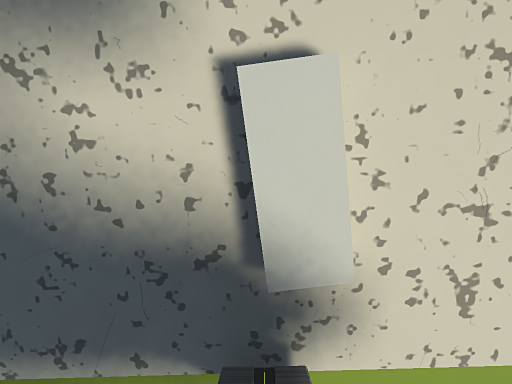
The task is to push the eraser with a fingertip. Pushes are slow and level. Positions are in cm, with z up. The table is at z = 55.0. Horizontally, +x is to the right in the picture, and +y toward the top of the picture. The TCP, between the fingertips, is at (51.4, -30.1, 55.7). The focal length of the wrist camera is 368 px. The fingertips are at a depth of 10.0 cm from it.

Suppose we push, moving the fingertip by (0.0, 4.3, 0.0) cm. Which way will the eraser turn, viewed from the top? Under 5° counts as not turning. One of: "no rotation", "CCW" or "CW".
CW
